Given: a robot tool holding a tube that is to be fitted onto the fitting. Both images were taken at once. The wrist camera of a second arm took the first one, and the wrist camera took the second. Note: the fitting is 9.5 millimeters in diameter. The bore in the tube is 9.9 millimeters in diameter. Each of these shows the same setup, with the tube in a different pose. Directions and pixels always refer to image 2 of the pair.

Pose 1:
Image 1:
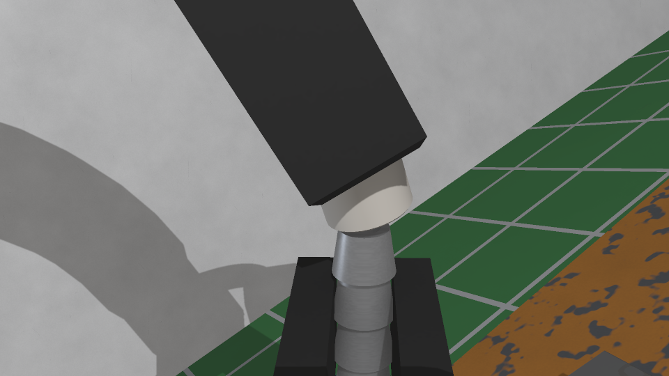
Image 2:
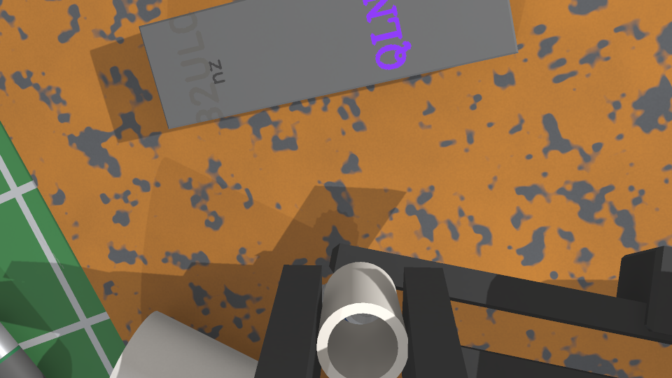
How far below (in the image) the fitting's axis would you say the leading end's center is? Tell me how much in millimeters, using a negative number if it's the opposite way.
-1.0
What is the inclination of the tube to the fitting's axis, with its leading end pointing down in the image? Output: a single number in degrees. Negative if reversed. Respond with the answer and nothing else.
-16
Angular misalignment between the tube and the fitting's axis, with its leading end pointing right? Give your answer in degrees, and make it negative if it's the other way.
0
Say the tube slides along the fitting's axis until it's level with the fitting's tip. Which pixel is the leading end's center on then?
(360, 297)
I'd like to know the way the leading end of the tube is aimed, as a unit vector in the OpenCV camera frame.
[0.02, -0.12, 0.99]
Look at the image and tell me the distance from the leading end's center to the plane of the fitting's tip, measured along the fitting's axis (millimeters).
2.2 mm

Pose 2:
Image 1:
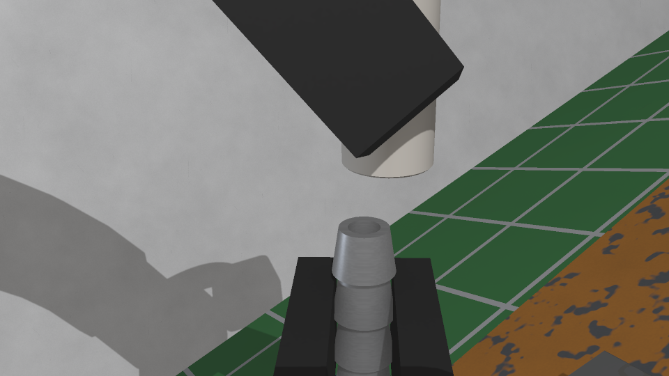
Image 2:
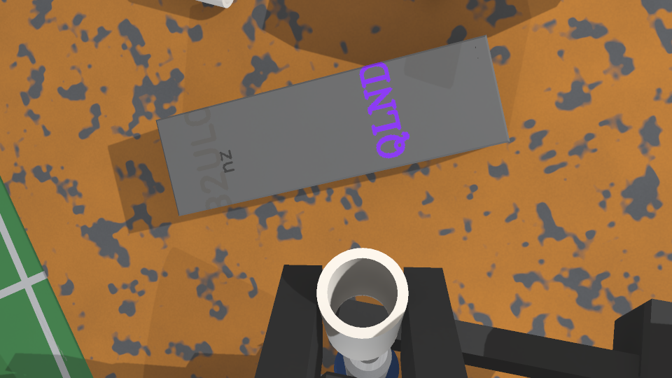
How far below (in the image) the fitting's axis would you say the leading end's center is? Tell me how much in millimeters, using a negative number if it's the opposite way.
-3.5
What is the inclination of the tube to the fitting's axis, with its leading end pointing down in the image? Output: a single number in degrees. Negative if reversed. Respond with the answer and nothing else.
0
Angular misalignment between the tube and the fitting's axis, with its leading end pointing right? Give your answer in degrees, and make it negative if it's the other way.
0
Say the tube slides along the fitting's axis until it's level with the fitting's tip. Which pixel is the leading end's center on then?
(361, 331)
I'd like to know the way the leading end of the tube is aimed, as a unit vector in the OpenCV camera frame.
[0.03, 0.35, 0.94]
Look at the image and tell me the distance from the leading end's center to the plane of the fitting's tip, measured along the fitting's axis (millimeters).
9.2 mm

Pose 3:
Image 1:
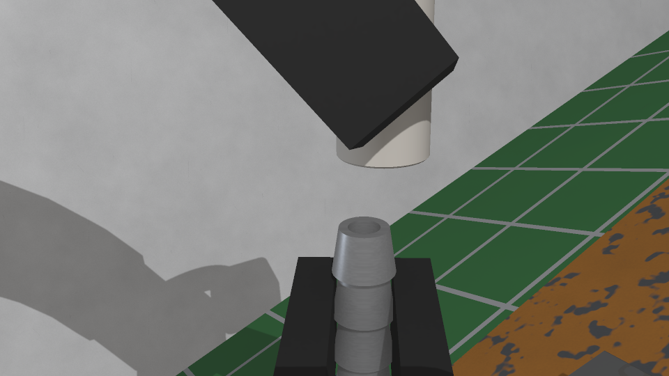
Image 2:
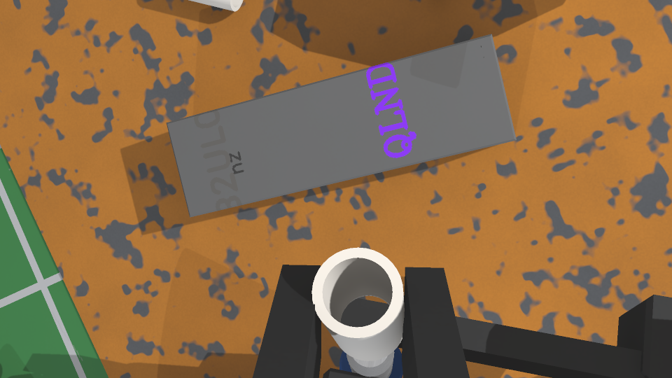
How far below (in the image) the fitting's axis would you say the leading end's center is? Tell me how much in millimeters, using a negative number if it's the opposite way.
-2.6
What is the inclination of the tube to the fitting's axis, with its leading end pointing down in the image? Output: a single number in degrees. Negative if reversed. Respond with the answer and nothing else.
0
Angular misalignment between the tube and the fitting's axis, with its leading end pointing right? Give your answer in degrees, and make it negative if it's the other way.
3
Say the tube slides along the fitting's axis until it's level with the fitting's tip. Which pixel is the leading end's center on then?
(369, 333)
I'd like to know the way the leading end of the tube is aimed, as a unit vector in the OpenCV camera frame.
[0.10, 0.35, 0.93]
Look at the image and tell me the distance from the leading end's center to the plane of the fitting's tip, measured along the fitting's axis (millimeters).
10.8 mm

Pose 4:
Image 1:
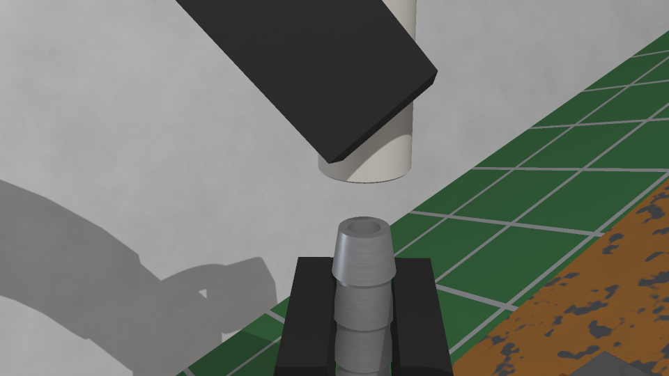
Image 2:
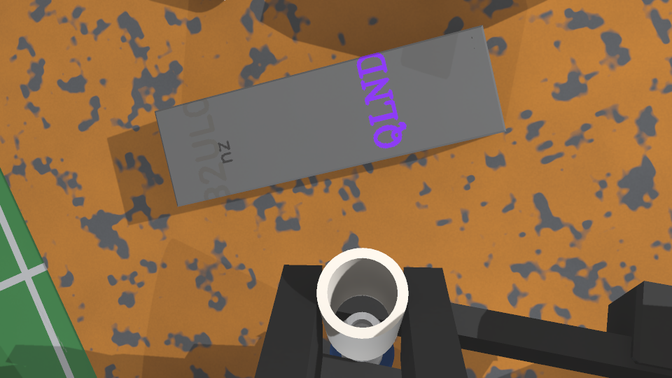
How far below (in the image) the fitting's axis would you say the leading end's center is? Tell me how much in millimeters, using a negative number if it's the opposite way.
0.0
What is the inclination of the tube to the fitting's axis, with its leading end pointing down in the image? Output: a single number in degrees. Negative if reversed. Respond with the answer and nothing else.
0
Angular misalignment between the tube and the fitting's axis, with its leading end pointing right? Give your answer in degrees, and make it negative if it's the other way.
0
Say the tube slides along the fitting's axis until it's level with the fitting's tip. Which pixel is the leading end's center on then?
(361, 331)
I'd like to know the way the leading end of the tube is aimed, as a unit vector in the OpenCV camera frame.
[0.03, 0.35, 0.94]
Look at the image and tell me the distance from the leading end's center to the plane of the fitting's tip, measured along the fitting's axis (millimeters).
9.2 mm

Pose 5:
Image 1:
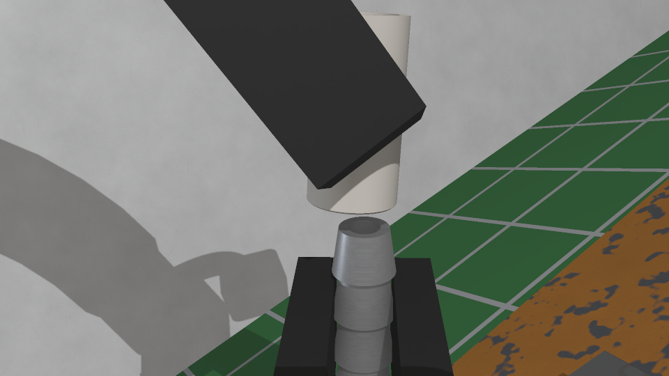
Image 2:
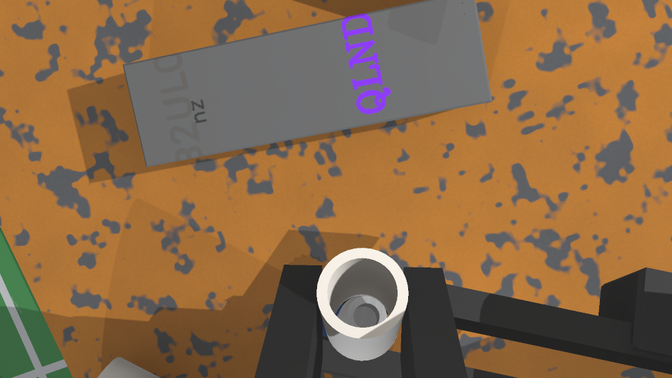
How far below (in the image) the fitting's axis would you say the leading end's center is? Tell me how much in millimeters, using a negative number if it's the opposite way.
1.6
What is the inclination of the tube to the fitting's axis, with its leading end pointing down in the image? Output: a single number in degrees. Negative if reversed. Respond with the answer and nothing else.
4
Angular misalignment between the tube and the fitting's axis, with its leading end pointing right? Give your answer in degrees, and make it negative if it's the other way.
5
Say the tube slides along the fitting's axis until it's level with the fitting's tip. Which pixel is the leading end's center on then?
(360, 325)
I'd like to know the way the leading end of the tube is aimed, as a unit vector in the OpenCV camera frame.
[0.03, 0.35, 0.94]
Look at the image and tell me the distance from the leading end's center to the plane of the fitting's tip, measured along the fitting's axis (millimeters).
3.7 mm
